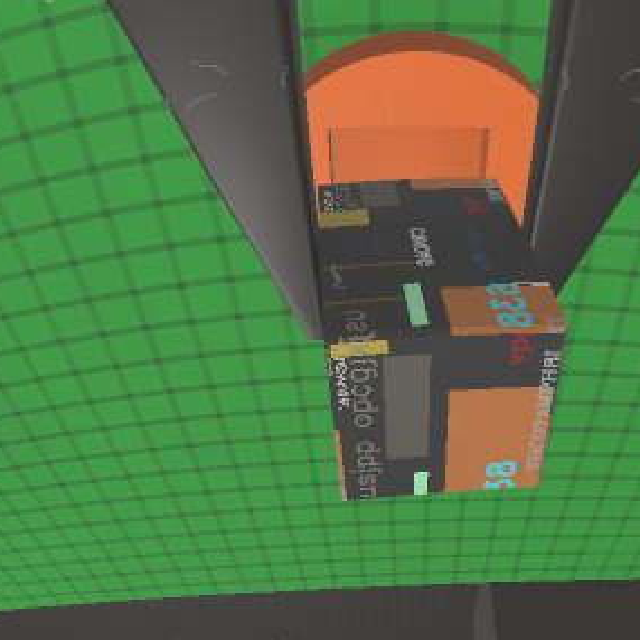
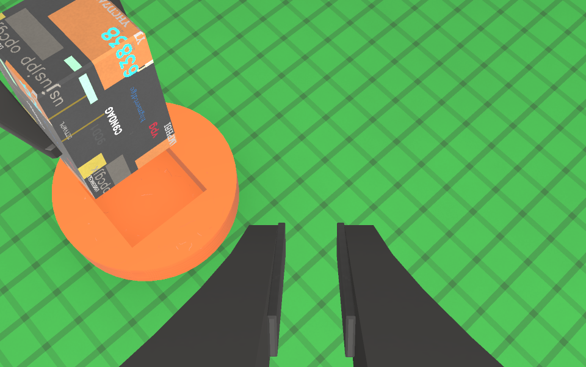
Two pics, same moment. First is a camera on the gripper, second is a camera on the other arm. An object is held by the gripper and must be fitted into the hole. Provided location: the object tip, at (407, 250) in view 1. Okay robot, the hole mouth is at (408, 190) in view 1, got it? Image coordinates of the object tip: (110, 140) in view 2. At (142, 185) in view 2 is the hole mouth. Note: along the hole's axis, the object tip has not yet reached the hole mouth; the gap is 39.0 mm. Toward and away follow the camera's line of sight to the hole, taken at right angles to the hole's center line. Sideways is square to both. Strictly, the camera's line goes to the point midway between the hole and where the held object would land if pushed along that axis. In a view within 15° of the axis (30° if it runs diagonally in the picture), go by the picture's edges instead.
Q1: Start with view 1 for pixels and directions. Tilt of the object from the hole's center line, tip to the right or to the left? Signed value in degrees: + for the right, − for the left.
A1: -4

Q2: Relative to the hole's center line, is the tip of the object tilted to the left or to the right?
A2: Left

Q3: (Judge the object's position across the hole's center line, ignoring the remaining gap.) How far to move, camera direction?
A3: 5.8 mm away from the camera.

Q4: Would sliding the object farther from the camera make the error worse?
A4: No

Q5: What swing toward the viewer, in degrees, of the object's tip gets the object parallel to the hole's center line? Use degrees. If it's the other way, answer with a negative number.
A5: 6

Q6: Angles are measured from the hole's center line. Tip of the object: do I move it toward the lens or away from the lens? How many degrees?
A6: Toward the lens, 6°

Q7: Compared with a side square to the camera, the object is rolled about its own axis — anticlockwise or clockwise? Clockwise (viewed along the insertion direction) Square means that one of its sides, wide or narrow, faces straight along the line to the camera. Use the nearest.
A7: Clockwise
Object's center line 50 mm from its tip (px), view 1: (436, 377)
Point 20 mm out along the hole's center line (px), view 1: (411, 227)
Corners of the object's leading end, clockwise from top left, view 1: (322, 187), (490, 179), (480, 309), (333, 318)
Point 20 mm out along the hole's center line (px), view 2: (132, 167)
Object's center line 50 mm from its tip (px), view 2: (70, 55)
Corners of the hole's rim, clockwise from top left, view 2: (78, 181), (151, 128), (207, 189), (132, 247)
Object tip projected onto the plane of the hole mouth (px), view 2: (131, 179)
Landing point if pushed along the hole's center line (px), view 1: (401, 173)
